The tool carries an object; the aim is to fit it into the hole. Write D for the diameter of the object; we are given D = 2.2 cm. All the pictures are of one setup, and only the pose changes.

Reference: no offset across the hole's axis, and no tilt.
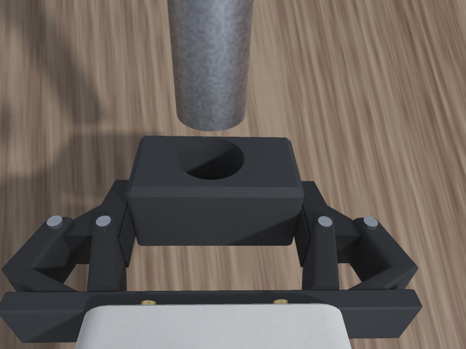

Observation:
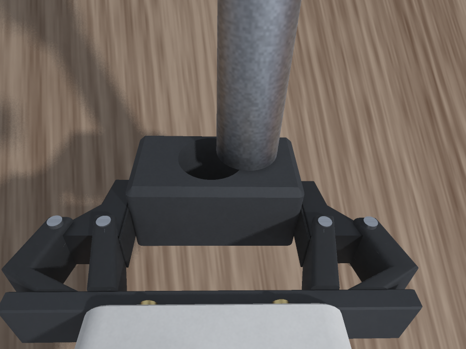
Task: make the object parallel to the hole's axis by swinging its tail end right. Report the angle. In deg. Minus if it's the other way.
0
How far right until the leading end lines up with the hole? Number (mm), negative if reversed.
-12.6
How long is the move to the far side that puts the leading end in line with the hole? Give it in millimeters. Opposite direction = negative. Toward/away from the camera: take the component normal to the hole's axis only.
-3.4
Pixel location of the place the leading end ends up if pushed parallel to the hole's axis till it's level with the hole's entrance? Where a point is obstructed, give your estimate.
[246, 152]
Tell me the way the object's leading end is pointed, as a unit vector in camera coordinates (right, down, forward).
[-0.03, 0.73, 0.68]

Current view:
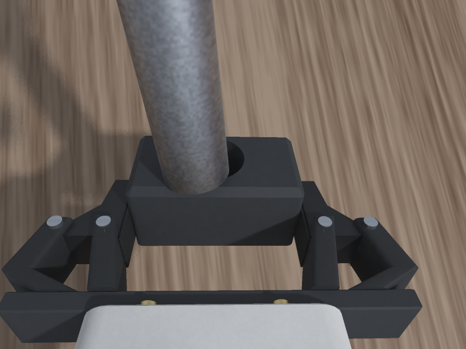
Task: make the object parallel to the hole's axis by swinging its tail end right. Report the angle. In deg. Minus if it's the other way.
6
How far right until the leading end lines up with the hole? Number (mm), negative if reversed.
5.3
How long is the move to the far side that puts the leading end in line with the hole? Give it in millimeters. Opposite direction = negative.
9.2
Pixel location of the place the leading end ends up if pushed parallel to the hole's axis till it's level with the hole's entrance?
[196, 175]
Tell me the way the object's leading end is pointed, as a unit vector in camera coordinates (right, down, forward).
[0.07, 0.75, 0.65]

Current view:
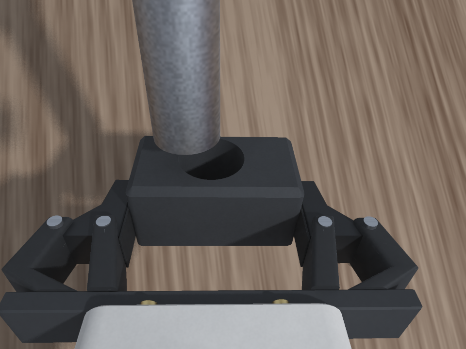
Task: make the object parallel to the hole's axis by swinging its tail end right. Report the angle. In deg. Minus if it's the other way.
1
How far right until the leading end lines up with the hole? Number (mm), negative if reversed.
8.0
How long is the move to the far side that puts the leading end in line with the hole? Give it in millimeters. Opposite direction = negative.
1.2
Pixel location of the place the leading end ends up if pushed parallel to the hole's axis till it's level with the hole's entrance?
[188, 160]
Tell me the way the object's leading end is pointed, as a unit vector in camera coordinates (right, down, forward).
[-0.02, 0.76, 0.65]

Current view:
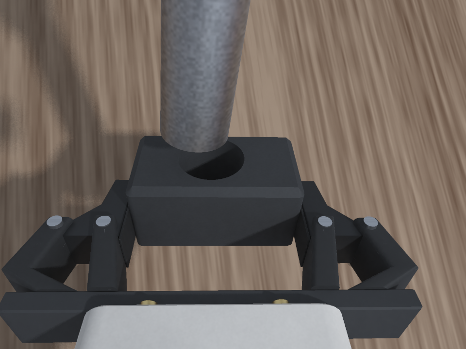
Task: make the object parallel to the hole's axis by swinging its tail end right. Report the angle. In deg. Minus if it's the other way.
-6
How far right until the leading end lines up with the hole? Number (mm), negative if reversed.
5.5
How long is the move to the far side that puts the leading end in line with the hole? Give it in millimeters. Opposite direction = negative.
2.5
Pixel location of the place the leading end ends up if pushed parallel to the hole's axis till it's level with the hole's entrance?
[196, 162]
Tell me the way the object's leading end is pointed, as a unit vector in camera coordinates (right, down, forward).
[-0.14, 0.74, 0.66]

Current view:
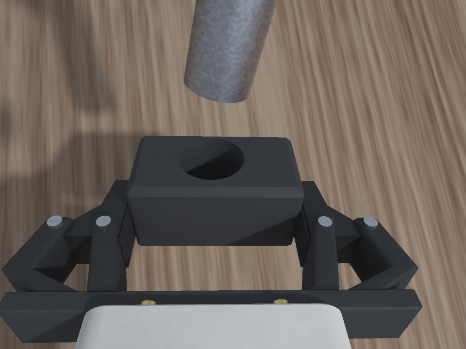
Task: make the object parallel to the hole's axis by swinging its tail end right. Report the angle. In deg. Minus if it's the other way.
-12
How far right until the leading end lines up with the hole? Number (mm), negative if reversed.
-1.8
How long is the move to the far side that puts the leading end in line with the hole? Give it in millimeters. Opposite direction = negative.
-7.9
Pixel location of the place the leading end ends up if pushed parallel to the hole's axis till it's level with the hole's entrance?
[216, 144]
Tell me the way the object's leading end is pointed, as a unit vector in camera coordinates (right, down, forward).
[-0.23, 0.74, 0.63]
